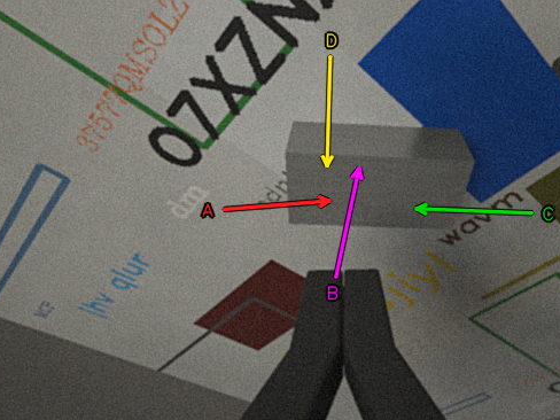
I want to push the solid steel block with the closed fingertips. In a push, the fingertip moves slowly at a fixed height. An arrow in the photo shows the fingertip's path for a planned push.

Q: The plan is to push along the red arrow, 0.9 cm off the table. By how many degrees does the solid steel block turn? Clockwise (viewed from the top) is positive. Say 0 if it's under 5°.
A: -12
